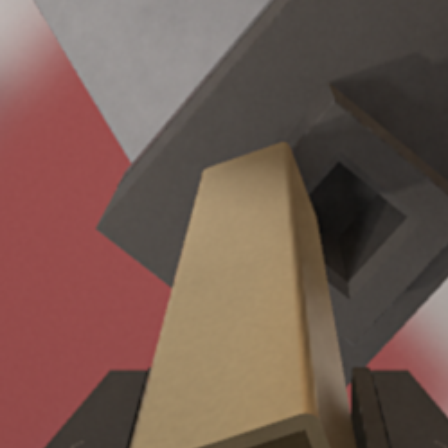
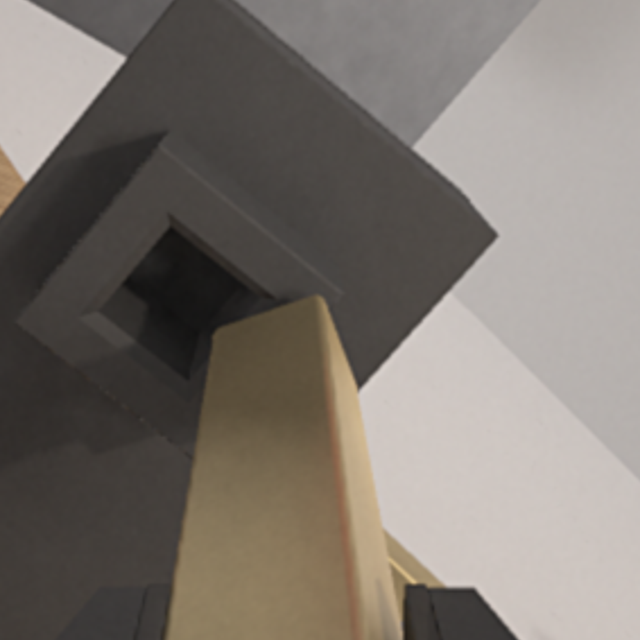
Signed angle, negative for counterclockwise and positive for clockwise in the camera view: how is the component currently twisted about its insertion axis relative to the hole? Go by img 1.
30°
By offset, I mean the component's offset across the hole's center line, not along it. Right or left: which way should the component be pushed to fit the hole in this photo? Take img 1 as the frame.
It should be pushed to the right.
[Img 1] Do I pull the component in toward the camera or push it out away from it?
Push it out away from the camera, 8 mm.
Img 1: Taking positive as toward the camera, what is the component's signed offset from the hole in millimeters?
+8 mm
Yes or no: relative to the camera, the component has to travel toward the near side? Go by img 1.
No
